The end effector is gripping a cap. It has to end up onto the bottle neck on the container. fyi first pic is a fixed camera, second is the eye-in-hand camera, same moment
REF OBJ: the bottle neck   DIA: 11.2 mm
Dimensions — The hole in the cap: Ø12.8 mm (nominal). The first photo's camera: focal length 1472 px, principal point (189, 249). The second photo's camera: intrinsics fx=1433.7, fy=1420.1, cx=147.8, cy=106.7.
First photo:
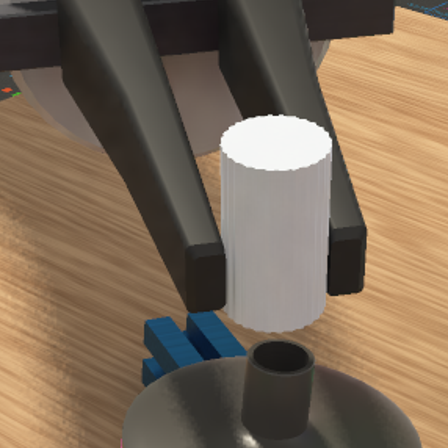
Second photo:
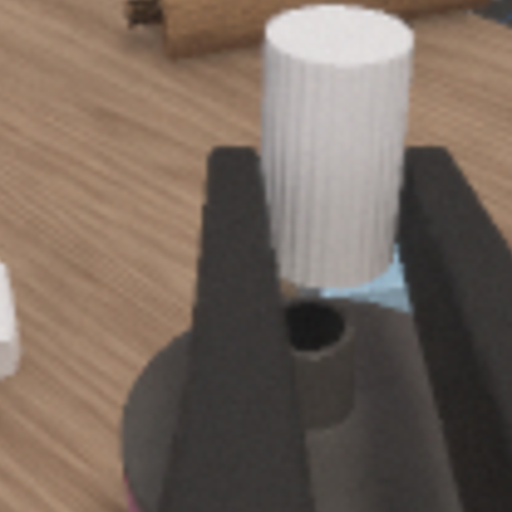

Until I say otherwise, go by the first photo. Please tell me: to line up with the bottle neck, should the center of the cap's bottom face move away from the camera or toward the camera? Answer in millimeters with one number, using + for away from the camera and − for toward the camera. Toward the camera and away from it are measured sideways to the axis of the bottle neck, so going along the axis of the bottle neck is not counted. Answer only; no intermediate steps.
+1.6
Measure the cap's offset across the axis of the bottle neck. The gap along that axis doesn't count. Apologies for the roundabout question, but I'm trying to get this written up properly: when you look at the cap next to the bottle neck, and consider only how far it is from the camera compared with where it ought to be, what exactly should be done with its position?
Move it farther from the camera
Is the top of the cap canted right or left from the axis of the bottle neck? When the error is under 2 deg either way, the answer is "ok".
Left
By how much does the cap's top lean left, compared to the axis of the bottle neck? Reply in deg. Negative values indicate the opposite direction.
+4
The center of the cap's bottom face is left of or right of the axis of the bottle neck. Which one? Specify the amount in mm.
Left, 2.1 mm
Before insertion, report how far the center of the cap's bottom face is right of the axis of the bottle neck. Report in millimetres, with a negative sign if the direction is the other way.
-2.1
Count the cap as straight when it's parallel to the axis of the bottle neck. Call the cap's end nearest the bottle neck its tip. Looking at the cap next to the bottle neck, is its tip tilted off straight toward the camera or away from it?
Its tip is tilted off away from the camera.
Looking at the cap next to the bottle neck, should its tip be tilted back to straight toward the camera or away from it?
Its tip should be tilted back toward the camera.
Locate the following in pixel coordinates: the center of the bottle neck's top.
(281, 356)
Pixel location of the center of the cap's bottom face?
(273, 301)
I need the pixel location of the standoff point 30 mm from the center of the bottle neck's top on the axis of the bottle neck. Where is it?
(298, 191)
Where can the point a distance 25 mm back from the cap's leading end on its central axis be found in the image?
(275, 165)
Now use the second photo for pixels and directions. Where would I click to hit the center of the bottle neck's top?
(307, 326)
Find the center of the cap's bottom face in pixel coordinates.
(324, 250)
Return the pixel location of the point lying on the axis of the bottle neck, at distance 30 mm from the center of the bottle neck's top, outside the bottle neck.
(298, 126)
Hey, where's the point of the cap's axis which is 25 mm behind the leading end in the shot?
(337, 66)
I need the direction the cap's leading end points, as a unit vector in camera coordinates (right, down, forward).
[0.00, 0.89, 0.46]
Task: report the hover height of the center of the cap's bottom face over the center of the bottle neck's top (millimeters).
11.1 mm
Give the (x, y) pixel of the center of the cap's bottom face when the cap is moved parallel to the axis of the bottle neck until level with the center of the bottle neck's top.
(327, 320)
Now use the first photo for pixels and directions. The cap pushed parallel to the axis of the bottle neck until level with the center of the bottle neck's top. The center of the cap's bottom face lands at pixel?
(267, 360)
